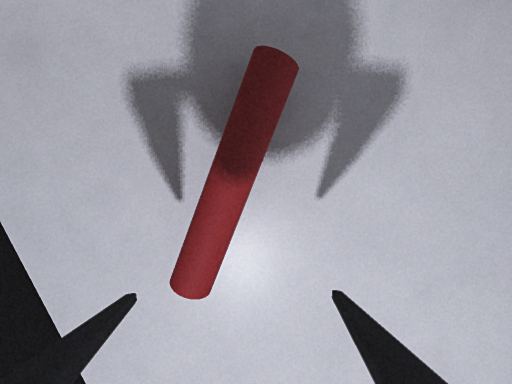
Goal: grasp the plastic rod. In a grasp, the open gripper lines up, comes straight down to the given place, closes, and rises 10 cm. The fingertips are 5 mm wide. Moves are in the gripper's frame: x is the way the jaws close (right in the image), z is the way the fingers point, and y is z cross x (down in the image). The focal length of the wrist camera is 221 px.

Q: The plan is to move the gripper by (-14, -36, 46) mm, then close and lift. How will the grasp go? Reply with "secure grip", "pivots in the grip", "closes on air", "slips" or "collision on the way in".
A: secure grip
